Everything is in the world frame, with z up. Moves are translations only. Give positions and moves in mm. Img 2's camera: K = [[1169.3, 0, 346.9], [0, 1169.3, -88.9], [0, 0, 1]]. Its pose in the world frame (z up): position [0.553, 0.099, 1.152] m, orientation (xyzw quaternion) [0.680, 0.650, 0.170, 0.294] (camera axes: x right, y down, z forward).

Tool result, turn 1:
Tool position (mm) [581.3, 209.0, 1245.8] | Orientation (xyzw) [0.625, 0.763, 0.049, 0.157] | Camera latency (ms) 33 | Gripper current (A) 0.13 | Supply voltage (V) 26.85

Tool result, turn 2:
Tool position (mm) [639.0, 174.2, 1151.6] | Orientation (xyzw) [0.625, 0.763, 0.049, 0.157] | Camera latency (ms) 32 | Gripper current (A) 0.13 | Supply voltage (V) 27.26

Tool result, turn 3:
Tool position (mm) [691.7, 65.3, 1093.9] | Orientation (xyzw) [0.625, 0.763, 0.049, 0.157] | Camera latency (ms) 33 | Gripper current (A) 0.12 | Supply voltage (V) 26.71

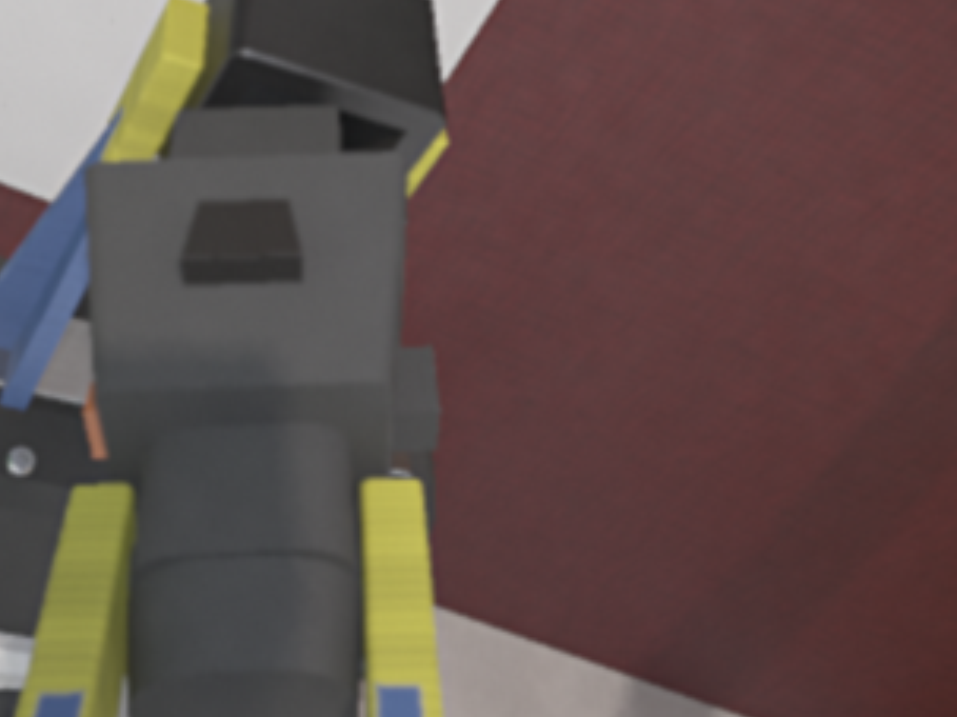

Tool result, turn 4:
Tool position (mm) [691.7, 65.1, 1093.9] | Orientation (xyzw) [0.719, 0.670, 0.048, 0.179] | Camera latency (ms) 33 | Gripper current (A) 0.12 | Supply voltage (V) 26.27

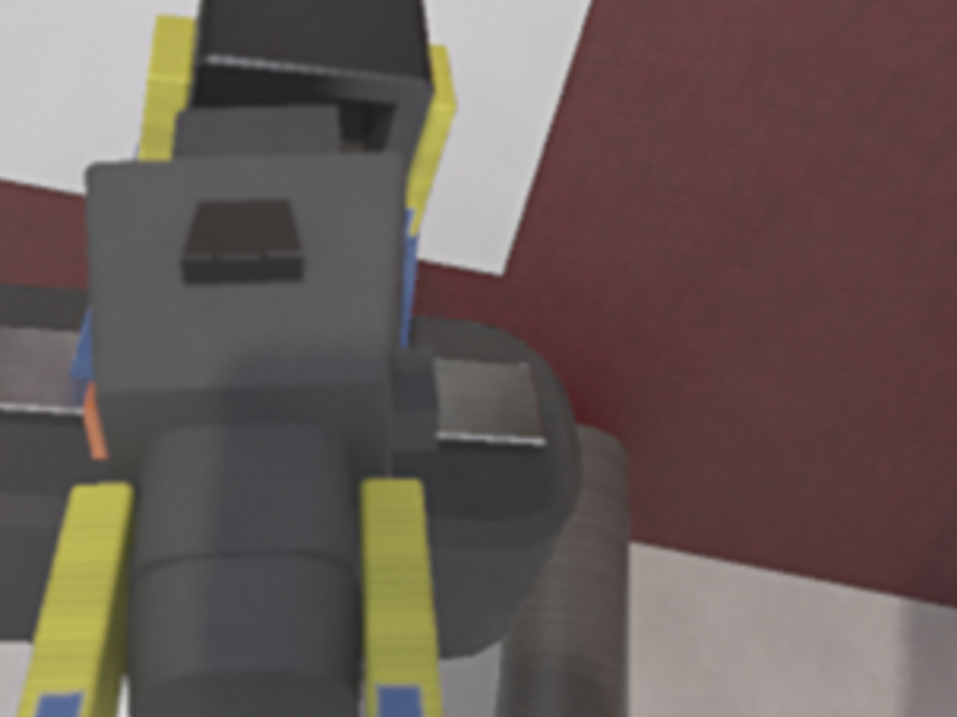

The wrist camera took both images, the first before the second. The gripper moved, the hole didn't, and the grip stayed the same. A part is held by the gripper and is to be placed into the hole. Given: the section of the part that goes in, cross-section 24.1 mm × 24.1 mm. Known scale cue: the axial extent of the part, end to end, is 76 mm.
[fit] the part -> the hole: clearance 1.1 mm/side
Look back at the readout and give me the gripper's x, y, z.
[691.7, 65.1, 1093.9]

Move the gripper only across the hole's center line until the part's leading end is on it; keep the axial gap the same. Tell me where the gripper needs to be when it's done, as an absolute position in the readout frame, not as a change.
[693.8, 70.9, 1092.8]

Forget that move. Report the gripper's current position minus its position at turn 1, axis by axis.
[110.4, -143.9, -151.9]
